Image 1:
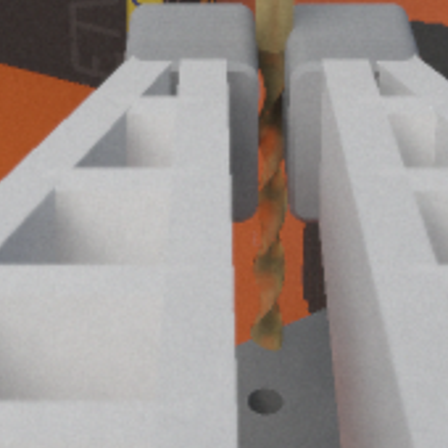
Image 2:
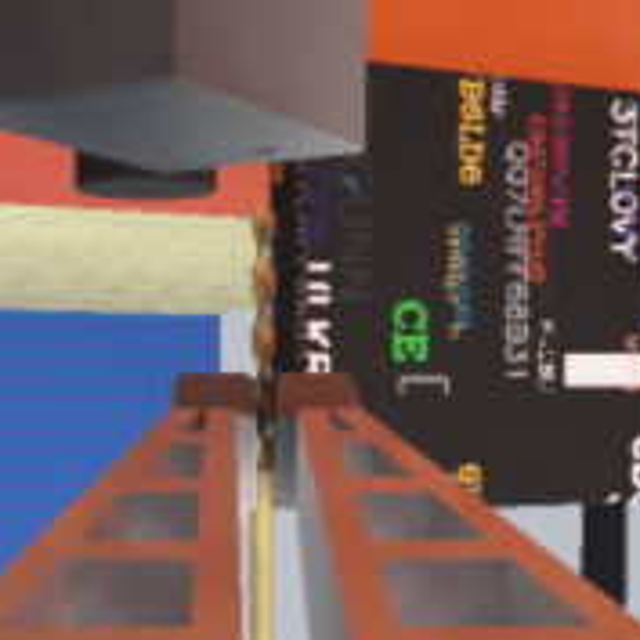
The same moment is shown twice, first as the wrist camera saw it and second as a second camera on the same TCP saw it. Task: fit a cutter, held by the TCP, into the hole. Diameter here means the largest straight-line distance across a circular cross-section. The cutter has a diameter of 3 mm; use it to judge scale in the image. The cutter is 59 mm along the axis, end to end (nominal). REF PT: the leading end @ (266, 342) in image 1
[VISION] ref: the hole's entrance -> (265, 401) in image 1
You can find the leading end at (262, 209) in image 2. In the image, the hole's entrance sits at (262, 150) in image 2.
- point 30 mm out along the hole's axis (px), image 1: (270, 141)
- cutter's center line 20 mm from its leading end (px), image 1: (270, 167)
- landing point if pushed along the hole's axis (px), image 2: (262, 150)
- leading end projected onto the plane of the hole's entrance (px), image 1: (265, 401)
